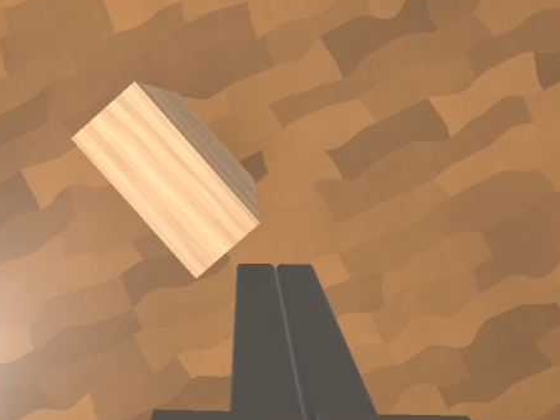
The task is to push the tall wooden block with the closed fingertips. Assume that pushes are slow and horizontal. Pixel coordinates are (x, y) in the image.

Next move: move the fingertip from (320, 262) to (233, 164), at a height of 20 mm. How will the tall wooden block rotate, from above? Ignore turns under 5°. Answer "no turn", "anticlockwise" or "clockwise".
anticlockwise
